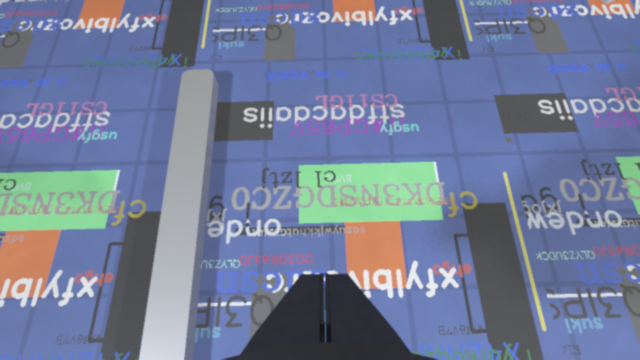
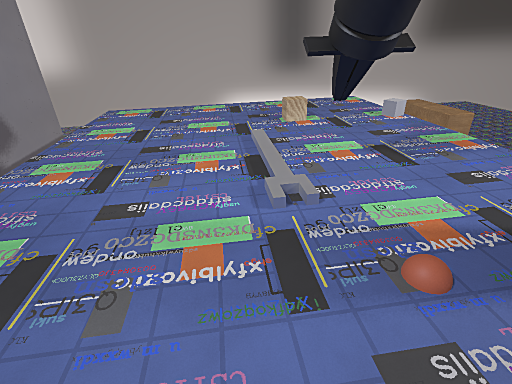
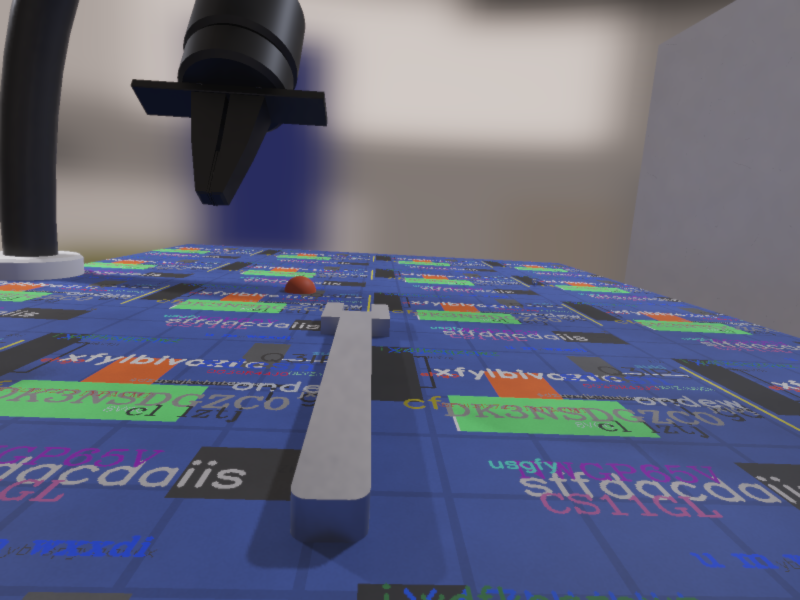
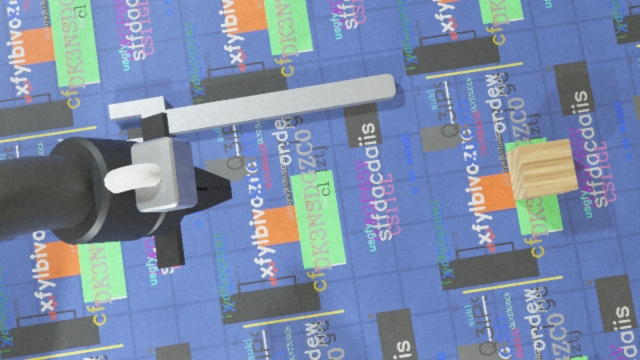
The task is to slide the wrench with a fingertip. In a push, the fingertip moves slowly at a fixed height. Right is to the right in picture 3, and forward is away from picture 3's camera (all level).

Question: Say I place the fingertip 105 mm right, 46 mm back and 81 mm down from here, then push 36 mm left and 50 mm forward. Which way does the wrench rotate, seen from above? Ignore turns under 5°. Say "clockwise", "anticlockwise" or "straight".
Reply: straight
